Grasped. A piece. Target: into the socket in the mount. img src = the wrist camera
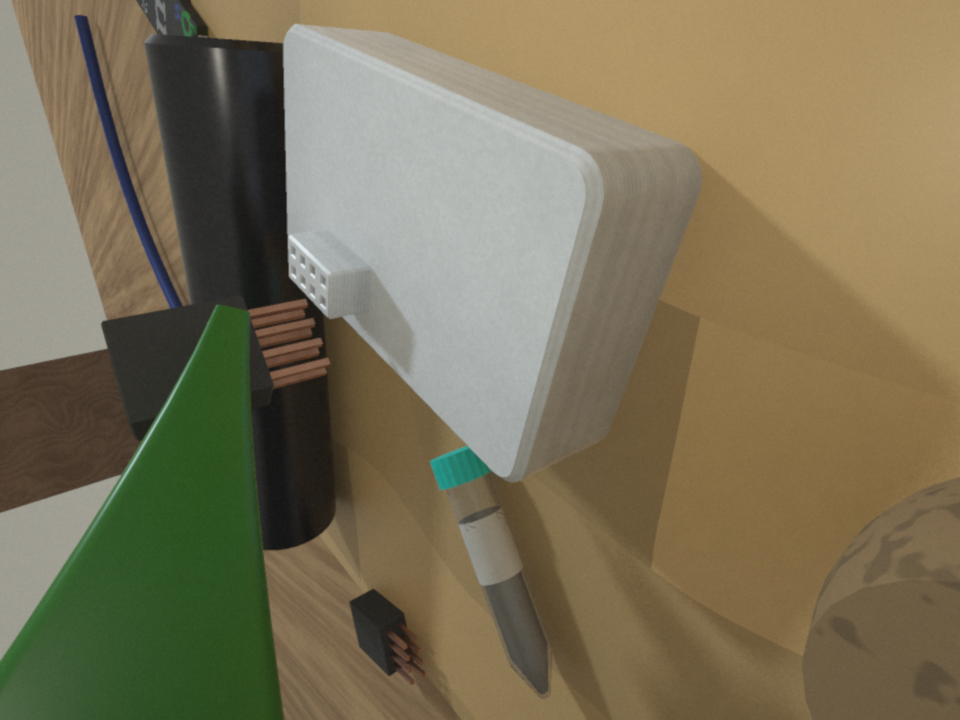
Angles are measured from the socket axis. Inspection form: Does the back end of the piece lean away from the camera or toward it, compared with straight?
The back end leans 6.4° away from the camera.
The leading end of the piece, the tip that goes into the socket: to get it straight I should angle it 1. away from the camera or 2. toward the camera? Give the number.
1
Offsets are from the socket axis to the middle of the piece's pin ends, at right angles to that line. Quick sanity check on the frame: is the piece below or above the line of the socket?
Below
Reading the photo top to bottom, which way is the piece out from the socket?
Toward the bottom
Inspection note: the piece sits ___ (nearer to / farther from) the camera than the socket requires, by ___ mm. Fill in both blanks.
Farther from, 1 mm
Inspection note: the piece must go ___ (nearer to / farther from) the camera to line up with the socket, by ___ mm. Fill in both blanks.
Nearer to, 1 mm
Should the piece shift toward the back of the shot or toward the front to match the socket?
Toward the front
